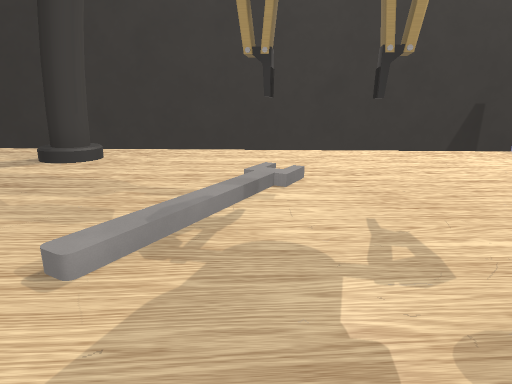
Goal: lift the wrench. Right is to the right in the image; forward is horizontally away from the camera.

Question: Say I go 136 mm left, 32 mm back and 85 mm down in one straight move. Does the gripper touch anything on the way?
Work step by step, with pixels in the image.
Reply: Path of the gripper's tip: (322, 97) to (166, 195)
Height above the table: 93 mm to 9 mm
After 153 mm, a finger hits the wrench at (229, 190).
Answer: Yes
